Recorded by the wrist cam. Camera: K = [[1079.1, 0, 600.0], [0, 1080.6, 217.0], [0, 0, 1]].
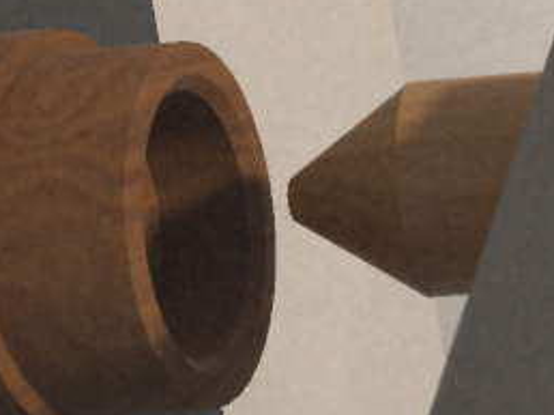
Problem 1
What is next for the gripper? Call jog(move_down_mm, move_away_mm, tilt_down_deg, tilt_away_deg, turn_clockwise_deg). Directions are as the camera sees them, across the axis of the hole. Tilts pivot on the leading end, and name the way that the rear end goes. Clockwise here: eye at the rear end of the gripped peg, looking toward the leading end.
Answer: jog(1.8, -1.5, 0, 0, 0)
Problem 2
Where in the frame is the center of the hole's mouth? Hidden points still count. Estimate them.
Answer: (212, 224)
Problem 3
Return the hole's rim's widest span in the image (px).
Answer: 273 px
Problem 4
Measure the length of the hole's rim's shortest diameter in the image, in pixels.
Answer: 110 px
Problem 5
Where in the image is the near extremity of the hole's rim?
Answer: (150, 230)
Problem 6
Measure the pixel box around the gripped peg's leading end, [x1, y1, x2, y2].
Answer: [287, 176, 302, 222]
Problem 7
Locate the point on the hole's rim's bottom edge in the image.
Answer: (224, 359)
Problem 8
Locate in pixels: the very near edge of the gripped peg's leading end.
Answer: (287, 199)
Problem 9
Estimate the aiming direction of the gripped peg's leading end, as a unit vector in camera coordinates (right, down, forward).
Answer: [-1.00, 0.07, 0.04]
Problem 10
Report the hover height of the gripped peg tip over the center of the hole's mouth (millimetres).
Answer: 7 mm
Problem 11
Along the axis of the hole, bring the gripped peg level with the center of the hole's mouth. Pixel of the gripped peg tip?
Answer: (217, 205)
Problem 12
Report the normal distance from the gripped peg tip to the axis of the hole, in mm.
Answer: 2 mm
